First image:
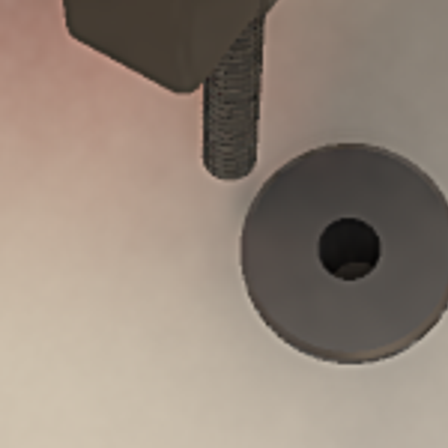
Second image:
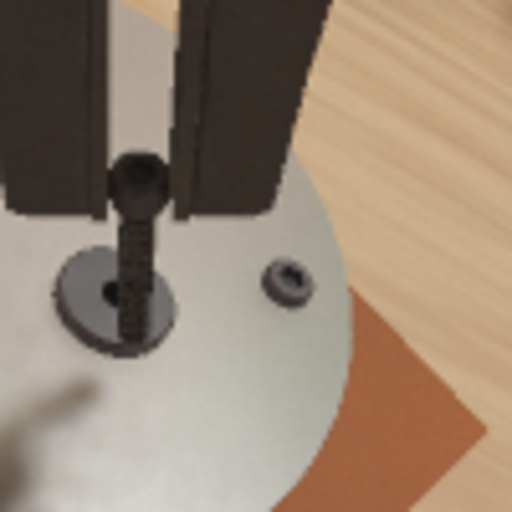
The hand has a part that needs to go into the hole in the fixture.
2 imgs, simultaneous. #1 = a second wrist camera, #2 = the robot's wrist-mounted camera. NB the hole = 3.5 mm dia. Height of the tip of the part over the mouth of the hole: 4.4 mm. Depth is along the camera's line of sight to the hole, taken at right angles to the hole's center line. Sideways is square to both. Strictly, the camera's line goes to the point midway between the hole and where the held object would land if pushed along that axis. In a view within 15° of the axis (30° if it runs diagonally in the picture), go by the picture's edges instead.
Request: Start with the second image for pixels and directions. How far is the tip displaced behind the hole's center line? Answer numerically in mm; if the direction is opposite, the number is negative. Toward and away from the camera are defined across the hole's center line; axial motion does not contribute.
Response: -7
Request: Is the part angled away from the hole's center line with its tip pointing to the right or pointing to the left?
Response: Right
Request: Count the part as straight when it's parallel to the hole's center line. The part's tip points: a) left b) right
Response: b
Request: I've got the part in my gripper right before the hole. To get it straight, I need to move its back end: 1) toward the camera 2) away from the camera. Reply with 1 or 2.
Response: 2
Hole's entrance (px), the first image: (349, 248)
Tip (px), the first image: (229, 158)
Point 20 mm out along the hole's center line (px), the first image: (333, 169)
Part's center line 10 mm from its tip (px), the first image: (233, 53)
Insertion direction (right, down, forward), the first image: [0.11, 0.28, 0.95]
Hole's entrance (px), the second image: (118, 294)
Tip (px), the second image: (133, 332)
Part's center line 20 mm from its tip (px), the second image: (138, 195)
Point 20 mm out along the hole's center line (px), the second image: (198, 156)
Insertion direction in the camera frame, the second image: [-0.32, 0.59, 0.74]
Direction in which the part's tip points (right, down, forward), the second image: [0.00, 0.56, 0.83]
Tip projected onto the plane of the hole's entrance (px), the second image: (117, 359)
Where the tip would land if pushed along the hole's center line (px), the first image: (236, 176)
